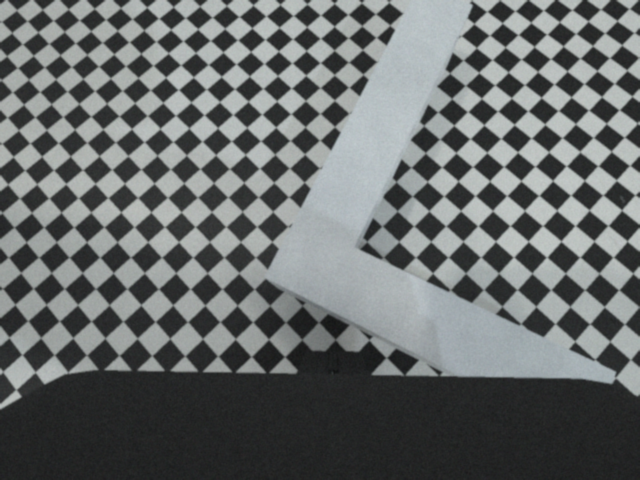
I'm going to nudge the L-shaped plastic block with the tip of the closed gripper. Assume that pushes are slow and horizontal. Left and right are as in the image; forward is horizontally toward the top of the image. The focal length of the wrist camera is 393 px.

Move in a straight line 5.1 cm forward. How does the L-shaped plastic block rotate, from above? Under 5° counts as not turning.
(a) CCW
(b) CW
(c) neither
b

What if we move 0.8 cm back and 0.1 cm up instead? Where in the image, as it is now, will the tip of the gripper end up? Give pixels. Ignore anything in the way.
[333, 391]
